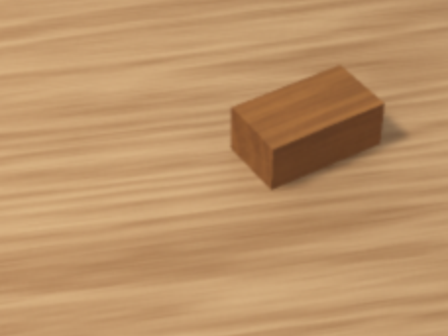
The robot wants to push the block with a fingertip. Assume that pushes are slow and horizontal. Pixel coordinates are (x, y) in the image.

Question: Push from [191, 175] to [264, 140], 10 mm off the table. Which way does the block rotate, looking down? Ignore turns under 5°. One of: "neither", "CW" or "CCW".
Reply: neither

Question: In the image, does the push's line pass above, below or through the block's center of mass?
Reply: Through it

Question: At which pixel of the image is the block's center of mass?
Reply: [306, 125]

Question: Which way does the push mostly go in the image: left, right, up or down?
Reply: right
